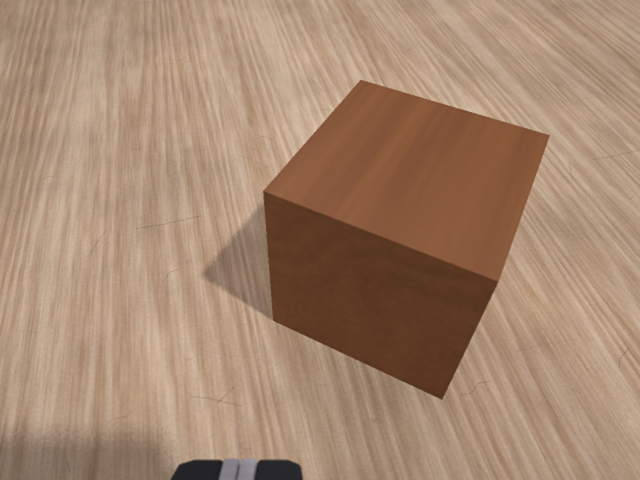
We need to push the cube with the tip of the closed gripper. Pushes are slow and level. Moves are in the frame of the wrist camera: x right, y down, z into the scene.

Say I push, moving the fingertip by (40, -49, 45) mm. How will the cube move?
It slides, and turns counterclockwise by about 25° (seen from above).

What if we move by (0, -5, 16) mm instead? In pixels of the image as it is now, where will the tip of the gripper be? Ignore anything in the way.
(253, 404)

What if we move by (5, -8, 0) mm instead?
(271, 420)
